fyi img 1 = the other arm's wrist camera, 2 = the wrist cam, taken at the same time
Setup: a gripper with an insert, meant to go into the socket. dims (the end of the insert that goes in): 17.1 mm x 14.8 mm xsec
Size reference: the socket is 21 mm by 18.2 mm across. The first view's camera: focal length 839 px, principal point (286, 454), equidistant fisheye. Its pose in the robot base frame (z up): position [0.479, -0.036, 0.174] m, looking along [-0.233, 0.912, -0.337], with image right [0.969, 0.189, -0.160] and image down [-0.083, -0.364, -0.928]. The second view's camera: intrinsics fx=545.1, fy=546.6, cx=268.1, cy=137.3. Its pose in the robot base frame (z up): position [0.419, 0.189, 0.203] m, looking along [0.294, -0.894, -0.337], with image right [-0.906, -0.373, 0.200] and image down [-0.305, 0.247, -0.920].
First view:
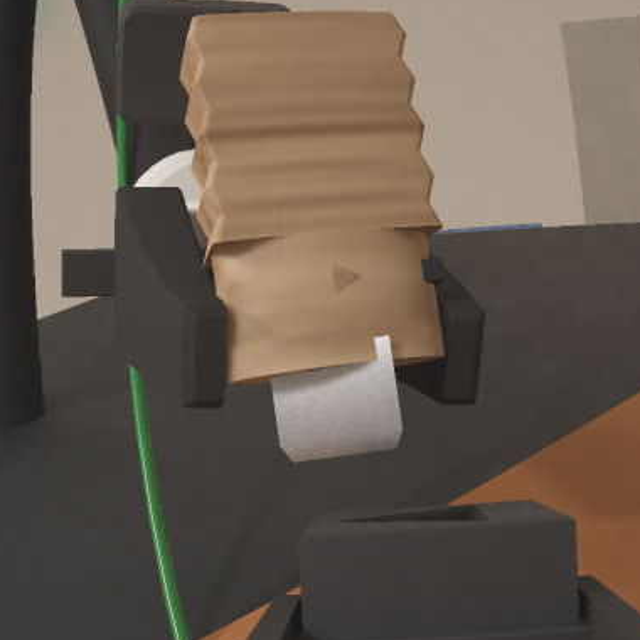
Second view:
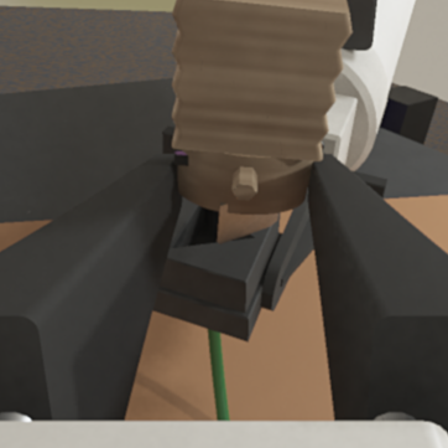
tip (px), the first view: (351, 454)
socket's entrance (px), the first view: (431, 515)
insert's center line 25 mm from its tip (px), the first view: (326, 277)
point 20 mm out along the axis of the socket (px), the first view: (421, 365)
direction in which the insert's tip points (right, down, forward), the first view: [0.14, 0.99, 0.01]
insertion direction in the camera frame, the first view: [0.07, 1.00, 0.01]
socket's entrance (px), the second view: (209, 225)
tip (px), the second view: (238, 223)
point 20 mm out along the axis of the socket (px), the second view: (207, 170)
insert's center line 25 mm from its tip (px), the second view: (246, 149)
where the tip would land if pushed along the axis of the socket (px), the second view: (238, 246)
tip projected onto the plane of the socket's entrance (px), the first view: (355, 517)

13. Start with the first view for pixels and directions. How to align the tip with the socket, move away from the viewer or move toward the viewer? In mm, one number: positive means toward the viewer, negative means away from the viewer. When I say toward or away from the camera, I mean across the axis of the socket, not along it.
4

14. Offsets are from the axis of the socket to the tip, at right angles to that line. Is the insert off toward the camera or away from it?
away

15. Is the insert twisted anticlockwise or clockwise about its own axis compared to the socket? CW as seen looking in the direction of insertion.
anticlockwise
